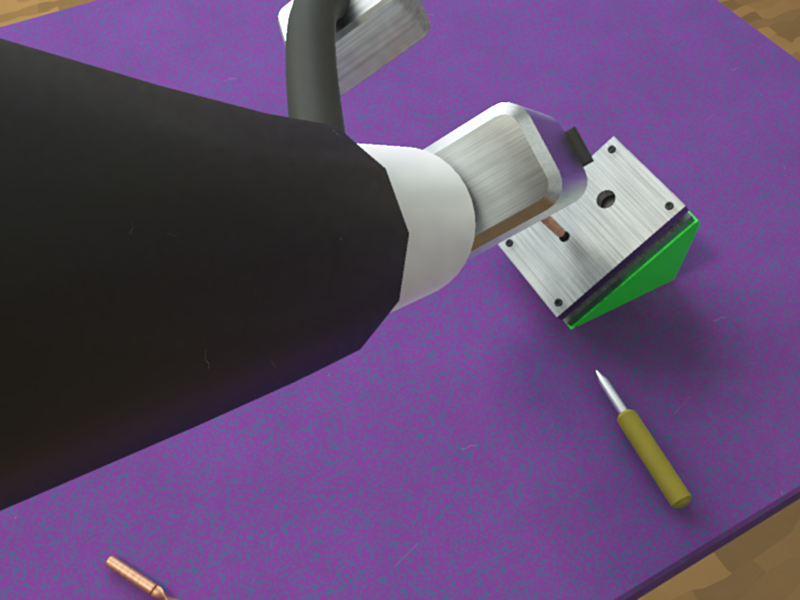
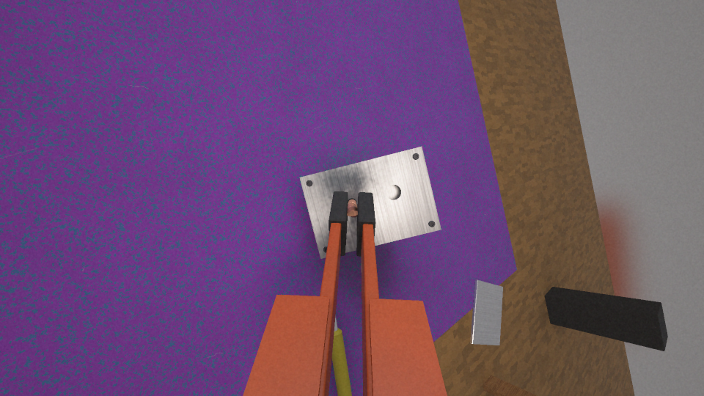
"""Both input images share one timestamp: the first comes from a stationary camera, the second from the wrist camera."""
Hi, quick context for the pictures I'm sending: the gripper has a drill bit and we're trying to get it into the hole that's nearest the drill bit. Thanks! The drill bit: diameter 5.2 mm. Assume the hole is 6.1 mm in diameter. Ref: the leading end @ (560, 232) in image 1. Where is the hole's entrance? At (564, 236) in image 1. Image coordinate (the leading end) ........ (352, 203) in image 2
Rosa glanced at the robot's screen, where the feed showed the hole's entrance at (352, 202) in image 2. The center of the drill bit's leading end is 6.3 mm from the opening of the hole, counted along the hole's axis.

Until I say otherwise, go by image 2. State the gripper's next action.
It's lined up and straight, so guide it straight in.
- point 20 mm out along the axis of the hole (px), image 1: (550, 224)
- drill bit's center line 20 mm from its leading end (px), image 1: (546, 220)
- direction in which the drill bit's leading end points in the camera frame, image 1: [0.51, 0.25, 0.82]
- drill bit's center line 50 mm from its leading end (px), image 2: (352, 211)
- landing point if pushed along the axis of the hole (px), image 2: (352, 202)
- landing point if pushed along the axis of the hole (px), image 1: (564, 236)
